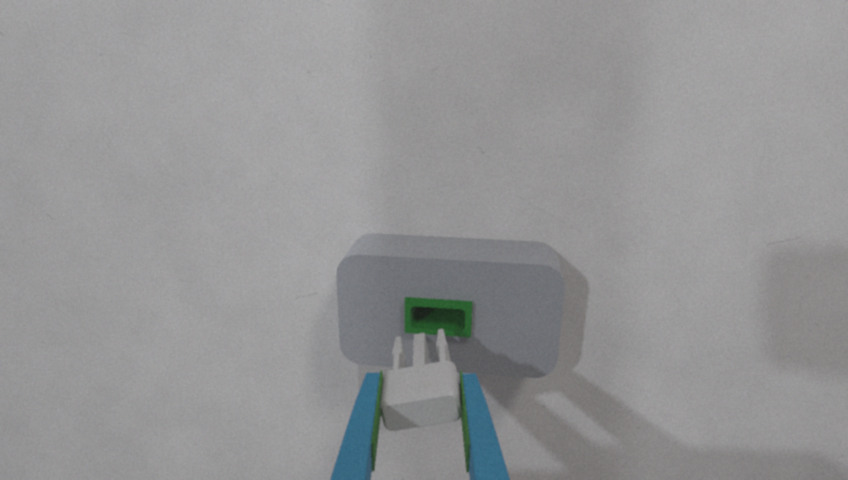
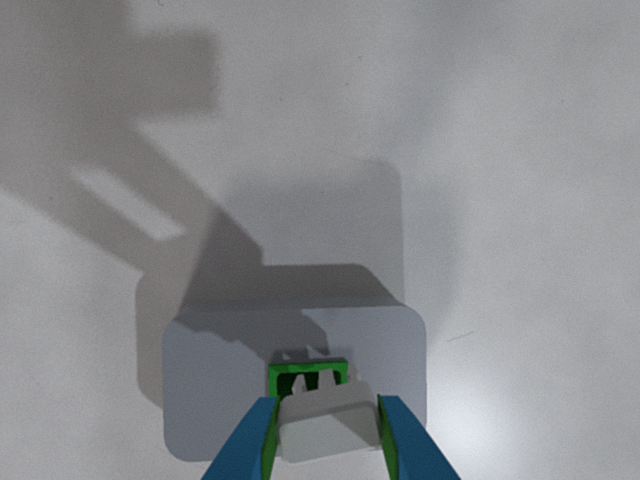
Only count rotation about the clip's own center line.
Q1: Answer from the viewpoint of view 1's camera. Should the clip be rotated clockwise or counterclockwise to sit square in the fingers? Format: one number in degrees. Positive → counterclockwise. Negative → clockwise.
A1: -12

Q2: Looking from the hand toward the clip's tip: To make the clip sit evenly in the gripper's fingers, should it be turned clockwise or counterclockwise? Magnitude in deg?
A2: clockwise, 12°

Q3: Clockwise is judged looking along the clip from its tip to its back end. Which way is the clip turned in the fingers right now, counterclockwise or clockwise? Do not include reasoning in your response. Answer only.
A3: clockwise

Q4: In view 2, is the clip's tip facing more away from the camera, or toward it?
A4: away

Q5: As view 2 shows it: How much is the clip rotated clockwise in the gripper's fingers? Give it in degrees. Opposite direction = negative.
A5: -12
